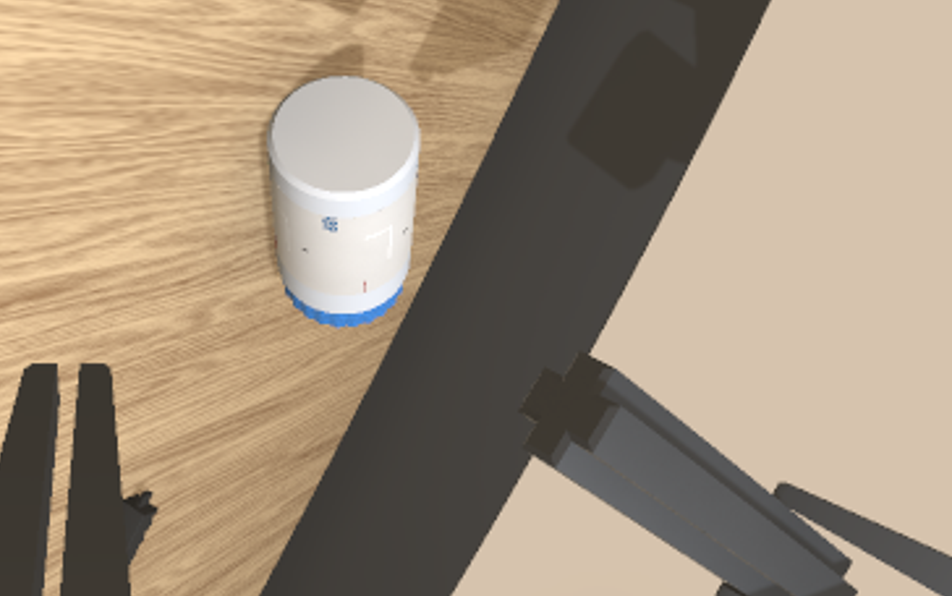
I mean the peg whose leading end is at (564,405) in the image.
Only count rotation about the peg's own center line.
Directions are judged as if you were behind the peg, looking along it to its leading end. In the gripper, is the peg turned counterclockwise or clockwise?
Clockwise
